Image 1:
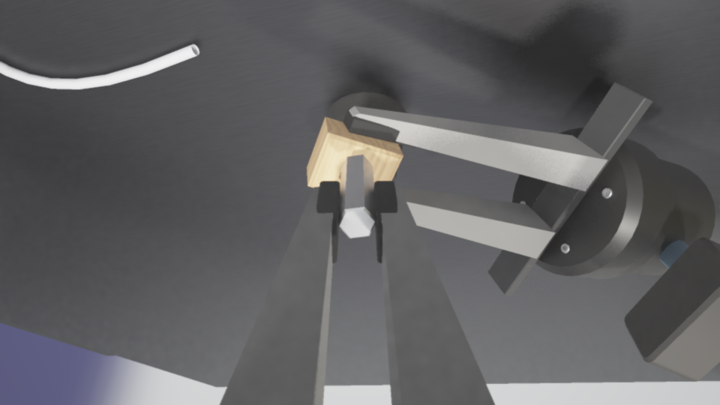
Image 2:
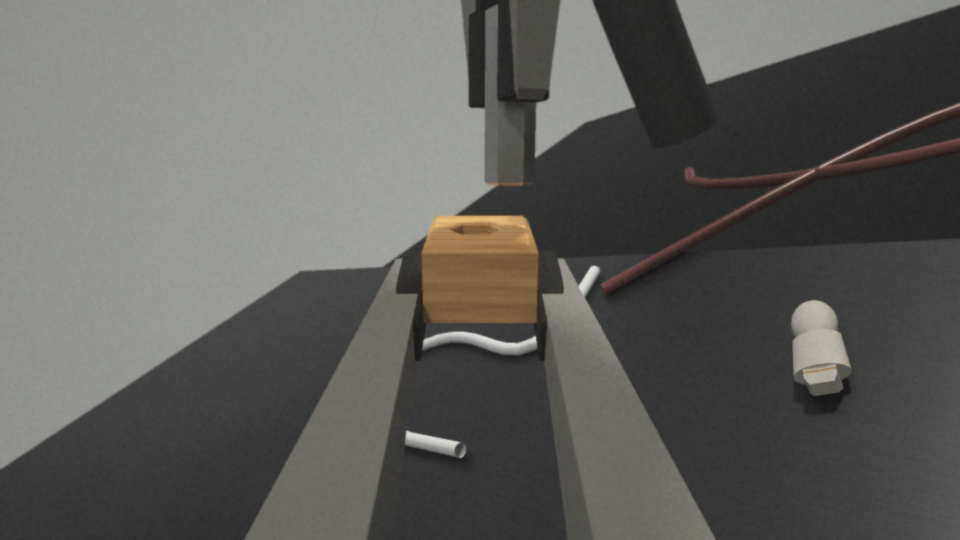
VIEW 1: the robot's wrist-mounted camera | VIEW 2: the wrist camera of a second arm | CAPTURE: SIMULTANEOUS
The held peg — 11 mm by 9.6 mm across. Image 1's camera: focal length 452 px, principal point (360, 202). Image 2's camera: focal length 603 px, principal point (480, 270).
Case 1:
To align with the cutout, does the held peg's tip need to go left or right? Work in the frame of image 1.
left
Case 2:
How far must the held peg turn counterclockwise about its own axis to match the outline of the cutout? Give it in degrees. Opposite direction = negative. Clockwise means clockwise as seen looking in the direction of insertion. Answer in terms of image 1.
1
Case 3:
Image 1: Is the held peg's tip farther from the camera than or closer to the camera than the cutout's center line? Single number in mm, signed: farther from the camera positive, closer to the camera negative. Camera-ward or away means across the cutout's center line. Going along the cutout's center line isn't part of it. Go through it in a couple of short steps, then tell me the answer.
Image 1: tip at (357, 167), cutout at (353, 174)
Image 2: tip at (509, 184), cutout at (475, 228)
Let g be the gap along the axis, d the offset away from image 1's camera, and s the offset to the right in image 1
s ≈ 1.7 mm
In image 1 it looks -2.2 mm out along the axis: 0.5 g + 0.87 d - 0.01 s = -2.2
In image 2 it looks 9.7 mm out along the axis: 0.97 g - 0.13 d - 0.2 s = 9.7
Solving: g = 9.3 mm, d = -7.9 mm
=> -7.9
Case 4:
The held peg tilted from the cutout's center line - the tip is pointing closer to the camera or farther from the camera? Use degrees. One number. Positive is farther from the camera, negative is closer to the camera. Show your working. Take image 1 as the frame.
If it were straight, the held peg would be seen about 29° from end-on
It's seen about 25° from end-on
Its rear end leans 29 - 25 = 4° closer to the camera, so its tip points farther from the camera
=> 4
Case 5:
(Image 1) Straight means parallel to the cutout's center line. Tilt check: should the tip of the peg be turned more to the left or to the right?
left
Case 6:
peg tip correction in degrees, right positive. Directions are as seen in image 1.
-6
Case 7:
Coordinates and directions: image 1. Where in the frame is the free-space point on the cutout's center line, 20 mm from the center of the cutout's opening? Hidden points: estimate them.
(360, 203)
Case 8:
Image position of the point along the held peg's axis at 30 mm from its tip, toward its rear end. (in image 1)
(357, 211)
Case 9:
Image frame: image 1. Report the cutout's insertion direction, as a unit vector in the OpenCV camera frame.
[-0.12, -0.54, 0.84]
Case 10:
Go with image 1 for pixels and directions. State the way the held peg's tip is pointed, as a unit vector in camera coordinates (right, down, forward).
[-0.01, -0.49, 0.87]
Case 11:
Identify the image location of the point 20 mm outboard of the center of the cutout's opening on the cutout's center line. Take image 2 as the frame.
(474, 136)
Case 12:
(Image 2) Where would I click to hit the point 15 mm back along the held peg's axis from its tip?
(510, 114)
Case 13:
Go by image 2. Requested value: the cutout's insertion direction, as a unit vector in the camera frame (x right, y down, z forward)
[0.00, 0.95, 0.30]
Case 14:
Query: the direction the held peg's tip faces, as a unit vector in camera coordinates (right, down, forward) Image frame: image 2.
[-0.01, 0.98, 0.18]
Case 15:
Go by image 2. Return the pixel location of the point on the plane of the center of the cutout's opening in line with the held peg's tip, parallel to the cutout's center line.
(508, 225)
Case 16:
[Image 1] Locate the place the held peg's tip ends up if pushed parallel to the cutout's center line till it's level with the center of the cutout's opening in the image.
(354, 155)
